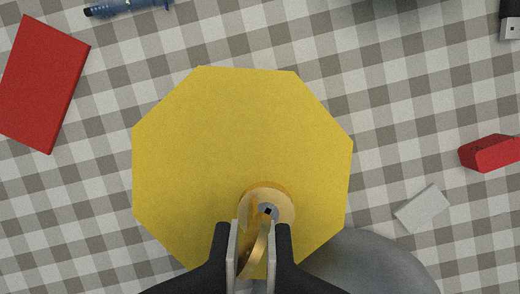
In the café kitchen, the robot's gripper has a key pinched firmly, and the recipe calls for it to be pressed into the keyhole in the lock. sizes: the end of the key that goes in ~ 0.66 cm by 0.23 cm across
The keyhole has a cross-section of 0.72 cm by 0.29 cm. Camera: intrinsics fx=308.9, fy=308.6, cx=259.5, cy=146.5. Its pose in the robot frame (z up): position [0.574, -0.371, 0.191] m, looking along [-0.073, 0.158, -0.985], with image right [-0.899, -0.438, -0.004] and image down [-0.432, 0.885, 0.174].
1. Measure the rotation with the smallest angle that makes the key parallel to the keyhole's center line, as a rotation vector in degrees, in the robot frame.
[0, 2, 0]

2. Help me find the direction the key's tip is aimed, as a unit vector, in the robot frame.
[0.04, 0.00, -1.00]

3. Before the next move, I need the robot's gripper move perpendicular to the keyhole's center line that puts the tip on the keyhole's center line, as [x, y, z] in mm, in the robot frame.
[-9.2, 3.3, 0.0]

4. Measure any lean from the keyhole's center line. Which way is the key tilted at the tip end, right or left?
Left

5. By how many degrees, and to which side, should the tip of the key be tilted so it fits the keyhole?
2° to the right

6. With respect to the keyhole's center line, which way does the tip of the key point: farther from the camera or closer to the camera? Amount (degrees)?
closer, 1 deg

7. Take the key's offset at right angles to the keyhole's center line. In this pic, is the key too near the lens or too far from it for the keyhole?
Too near

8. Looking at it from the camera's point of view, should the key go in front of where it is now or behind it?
behind

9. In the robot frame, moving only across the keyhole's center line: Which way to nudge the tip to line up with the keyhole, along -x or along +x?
-x

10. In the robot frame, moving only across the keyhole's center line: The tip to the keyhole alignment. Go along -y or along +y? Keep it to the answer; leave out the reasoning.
+y

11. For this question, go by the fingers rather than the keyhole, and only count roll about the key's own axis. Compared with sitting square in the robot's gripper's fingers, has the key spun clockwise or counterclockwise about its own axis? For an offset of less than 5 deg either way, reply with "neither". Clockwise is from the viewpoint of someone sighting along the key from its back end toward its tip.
clockwise

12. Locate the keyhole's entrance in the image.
(266, 214)

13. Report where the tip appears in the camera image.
(251, 201)

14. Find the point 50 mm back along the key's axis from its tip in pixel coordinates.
(252, 258)

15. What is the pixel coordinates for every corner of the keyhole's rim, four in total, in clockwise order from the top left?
(266, 207), (272, 209), (265, 222), (260, 219)

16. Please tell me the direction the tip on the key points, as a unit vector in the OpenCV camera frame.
[-0.03, -0.19, 0.98]

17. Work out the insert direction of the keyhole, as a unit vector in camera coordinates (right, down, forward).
[0.00, -0.17, 0.98]

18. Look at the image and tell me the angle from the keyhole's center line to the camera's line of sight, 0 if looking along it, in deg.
22 deg

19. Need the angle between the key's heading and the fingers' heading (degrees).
14 deg

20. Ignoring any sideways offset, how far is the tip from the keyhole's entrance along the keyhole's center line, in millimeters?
0.4 mm

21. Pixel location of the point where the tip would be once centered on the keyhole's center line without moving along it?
(266, 215)

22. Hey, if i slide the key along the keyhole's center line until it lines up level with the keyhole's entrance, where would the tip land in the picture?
(251, 200)
